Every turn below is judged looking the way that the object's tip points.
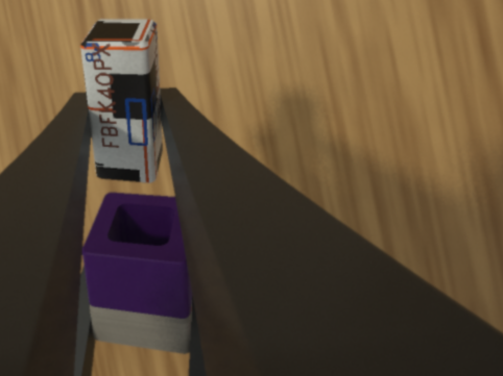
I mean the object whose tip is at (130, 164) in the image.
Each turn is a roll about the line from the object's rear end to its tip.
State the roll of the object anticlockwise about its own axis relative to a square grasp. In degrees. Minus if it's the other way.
-13
